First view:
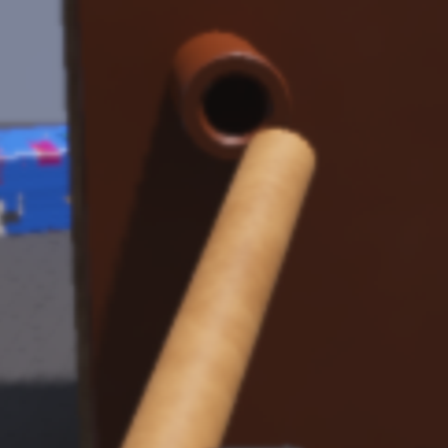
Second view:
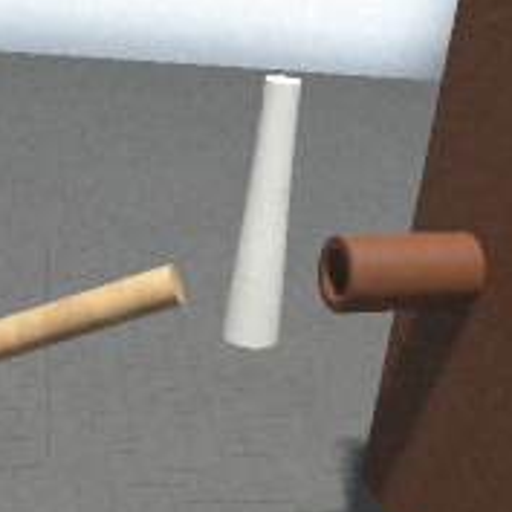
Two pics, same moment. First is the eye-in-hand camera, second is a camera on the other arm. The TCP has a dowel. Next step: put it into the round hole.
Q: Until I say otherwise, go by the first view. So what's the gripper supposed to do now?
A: Swing the dowel's rear end 19° right and 26° toward the top of the picture, pivoting on its tip. Shift the dowel 1.5 mm left. Then guide it straight in.
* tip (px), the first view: x=280, y=157
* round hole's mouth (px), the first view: x=235, y=107
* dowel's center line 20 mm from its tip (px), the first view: x=236, y=273
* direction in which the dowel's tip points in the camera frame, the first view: [0.36, -0.55, 0.76]
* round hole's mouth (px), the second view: x=334, y=274
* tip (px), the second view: x=176, y=284
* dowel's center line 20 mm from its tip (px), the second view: x=80, y=315
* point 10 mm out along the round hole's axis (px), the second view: x=288, y=275
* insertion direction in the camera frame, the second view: [0.95, -0.07, 0.29]
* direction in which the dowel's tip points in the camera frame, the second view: [0.93, -0.26, -0.25]
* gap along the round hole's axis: 33.5 mm
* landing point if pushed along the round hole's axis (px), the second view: x=337, y=279
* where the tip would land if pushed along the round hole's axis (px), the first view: x=246, y=110
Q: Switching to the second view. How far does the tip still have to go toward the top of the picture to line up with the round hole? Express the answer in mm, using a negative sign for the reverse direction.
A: +1.0
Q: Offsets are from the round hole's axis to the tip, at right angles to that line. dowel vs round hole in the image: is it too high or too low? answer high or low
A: low
